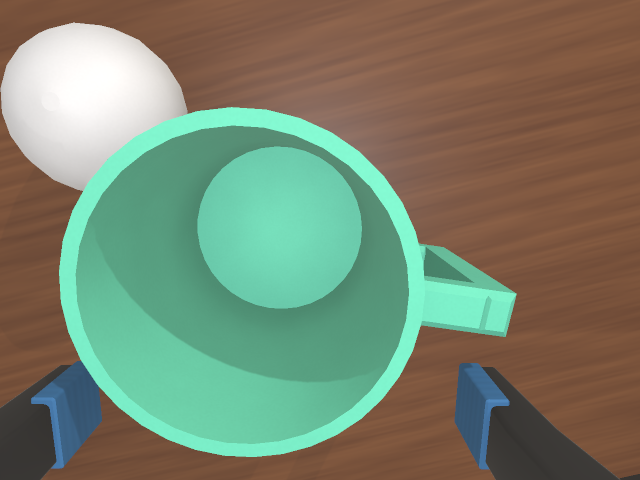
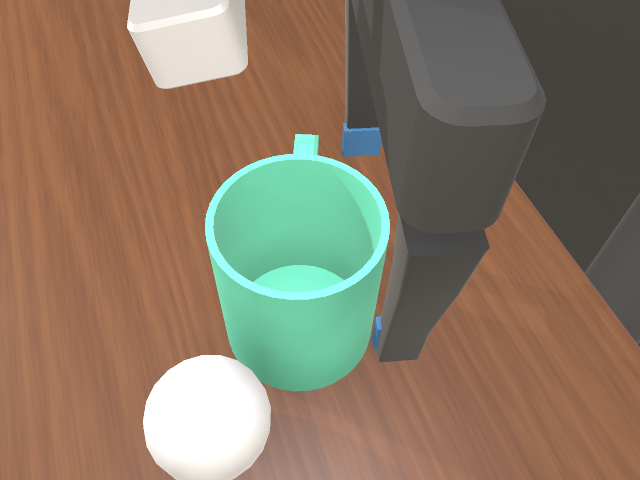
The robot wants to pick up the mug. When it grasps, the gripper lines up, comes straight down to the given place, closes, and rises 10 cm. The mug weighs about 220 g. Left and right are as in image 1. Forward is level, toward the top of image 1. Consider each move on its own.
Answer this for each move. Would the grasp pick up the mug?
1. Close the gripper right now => No.
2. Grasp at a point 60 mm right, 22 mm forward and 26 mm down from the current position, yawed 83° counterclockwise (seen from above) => Yes.
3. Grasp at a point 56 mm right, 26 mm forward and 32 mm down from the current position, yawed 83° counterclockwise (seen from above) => Yes.
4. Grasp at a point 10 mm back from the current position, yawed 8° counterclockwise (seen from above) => No.
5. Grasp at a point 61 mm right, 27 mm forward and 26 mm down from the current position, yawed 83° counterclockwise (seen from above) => Yes.
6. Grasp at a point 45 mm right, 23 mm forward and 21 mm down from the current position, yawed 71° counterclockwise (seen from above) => Yes.
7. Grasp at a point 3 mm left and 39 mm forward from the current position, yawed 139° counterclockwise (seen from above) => Yes.
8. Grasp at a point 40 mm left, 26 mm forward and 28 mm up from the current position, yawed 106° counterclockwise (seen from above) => No.
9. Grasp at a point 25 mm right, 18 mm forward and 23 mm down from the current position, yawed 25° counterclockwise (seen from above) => No.
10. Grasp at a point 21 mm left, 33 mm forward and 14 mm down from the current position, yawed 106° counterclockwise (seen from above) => Yes.
